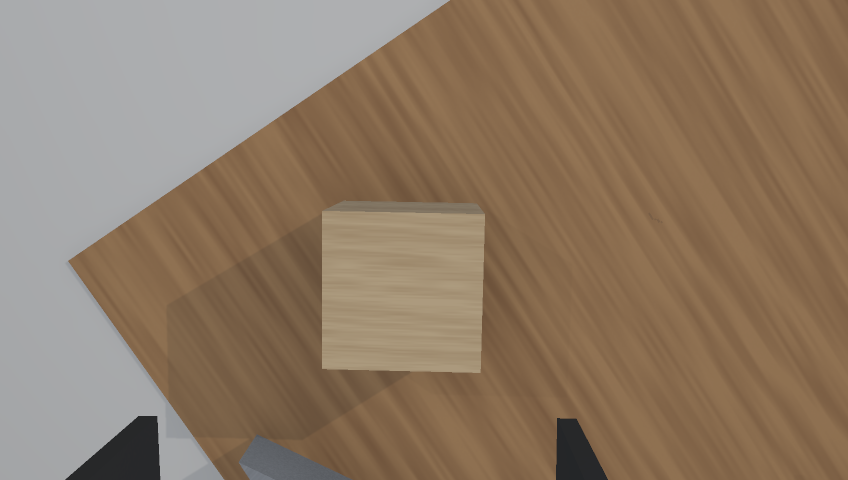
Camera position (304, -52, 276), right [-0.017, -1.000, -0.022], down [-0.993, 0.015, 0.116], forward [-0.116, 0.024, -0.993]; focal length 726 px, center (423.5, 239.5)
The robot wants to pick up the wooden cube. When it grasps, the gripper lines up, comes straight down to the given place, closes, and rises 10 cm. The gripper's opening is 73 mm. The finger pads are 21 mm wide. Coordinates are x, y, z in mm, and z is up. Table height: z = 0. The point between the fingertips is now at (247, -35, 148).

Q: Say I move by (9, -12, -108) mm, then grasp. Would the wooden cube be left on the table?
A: No.

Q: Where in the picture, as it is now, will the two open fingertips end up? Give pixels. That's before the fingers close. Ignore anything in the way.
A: (319, 305) and (540, 305)
